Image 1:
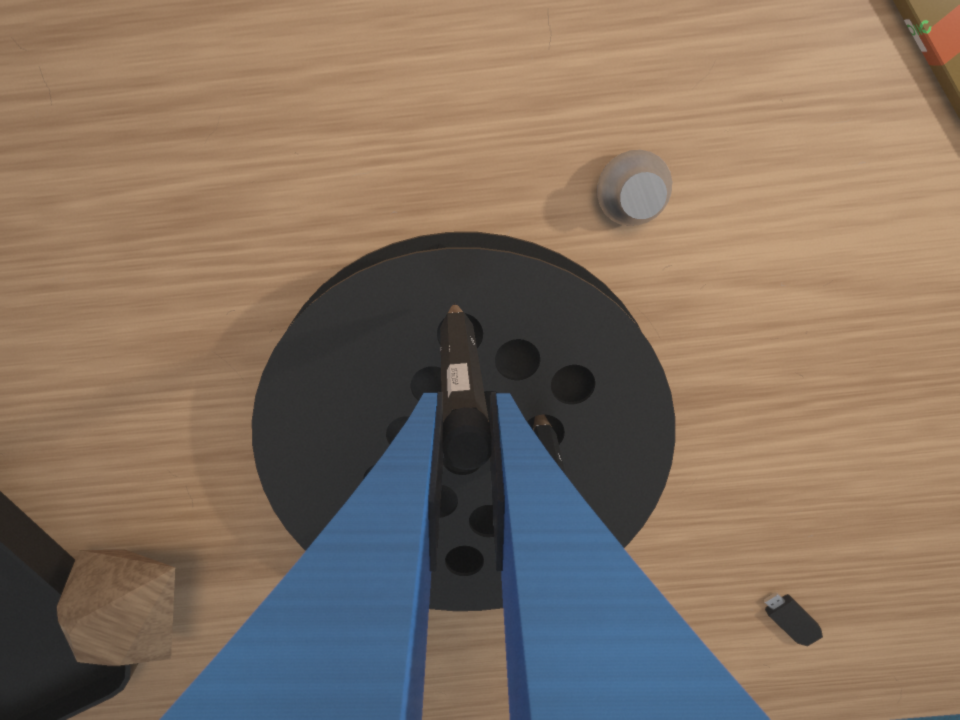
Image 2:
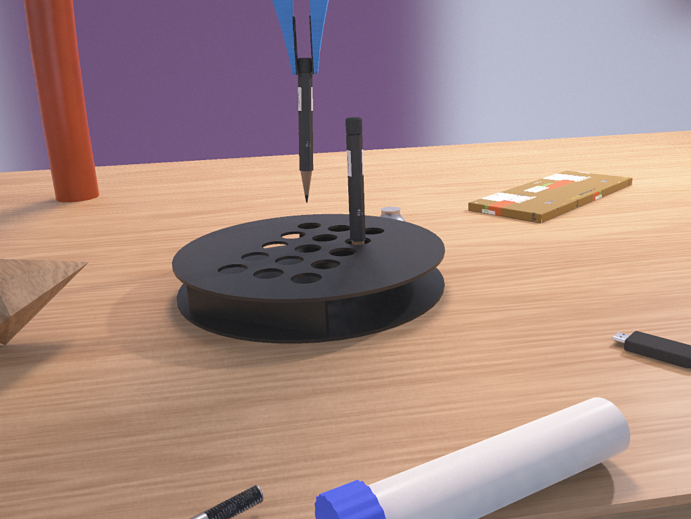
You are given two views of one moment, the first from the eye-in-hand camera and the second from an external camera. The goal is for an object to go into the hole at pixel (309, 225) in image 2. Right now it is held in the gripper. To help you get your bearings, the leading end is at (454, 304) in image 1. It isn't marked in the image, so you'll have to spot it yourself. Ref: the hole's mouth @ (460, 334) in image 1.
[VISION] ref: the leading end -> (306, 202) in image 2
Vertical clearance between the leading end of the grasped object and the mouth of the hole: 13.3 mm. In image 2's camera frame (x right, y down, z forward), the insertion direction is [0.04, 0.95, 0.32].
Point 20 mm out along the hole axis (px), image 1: (459, 356)
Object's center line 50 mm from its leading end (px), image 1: (459, 356)
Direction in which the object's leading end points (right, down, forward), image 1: [-0.06, -0.37, 0.93]
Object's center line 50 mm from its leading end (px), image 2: (305, 134)
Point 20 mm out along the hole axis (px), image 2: (307, 198)
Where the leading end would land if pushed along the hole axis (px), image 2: (307, 219)
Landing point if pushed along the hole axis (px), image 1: (455, 291)
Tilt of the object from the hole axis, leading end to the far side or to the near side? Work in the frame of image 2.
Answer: Near side
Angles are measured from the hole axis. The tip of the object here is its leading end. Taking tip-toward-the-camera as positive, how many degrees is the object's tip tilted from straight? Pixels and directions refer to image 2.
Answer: 3 degrees
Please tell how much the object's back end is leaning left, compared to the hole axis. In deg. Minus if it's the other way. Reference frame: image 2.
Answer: -3
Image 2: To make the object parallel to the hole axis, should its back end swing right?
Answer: No
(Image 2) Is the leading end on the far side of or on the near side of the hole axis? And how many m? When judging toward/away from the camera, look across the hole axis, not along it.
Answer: Far side, 0.0170 m
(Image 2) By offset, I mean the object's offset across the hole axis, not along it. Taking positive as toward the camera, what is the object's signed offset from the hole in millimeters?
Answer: -17.0 mm
